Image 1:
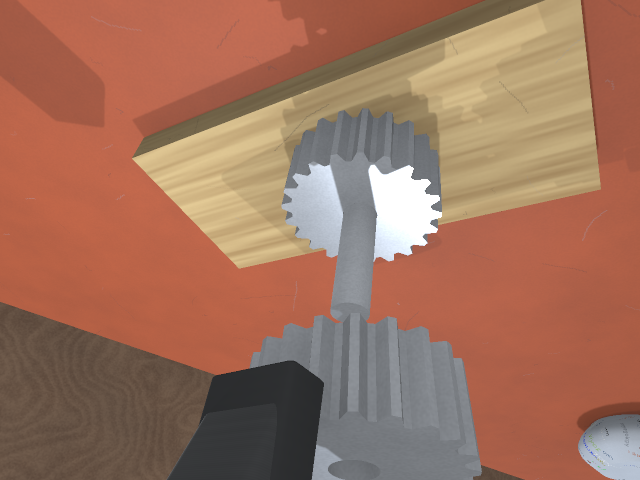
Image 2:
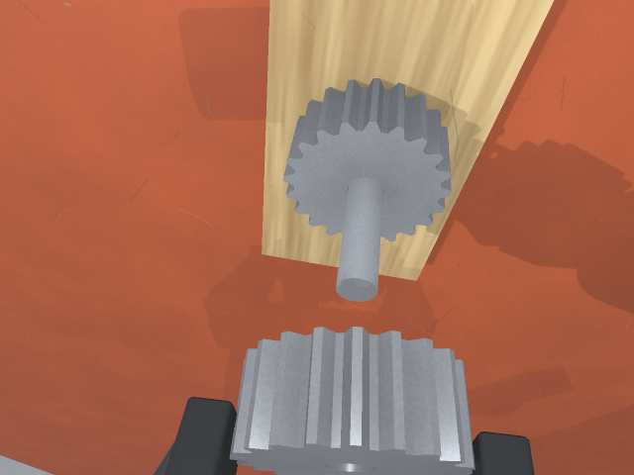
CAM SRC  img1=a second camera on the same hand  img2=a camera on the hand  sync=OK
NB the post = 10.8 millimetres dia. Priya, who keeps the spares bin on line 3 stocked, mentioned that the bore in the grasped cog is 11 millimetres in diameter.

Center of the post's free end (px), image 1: [349, 313]
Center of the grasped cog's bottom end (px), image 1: [355, 379]
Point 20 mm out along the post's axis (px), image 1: [342, 383]
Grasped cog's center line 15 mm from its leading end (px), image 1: [354, 440]
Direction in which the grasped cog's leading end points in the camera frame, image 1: [0.07, -0.68, 0.73]
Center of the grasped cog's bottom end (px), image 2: [352, 369]
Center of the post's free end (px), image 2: [356, 290]
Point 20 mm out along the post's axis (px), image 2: [350, 362]
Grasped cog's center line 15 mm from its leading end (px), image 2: [350, 436]
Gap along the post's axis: 19.7 mm
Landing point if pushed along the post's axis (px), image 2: [358, 299]
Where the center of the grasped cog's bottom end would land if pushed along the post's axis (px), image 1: [361, 309]

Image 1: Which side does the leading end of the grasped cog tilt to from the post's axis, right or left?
Left

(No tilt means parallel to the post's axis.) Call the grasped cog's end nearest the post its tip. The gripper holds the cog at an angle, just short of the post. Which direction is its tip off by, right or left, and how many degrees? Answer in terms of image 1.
Left, 3 degrees

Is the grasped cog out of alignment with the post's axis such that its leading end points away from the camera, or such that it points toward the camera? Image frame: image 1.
Away

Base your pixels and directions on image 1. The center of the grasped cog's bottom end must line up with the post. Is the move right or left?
Left

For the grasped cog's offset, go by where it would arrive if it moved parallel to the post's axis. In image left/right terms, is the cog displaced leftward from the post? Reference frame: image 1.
No

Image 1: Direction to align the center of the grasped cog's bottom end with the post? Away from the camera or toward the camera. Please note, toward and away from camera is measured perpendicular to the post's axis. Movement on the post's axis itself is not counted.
Away

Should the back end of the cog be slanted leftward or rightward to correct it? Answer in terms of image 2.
It should be slanted leftward.

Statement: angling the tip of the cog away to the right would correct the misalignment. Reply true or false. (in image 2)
true

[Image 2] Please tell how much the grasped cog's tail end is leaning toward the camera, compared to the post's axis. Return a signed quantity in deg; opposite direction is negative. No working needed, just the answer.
-6
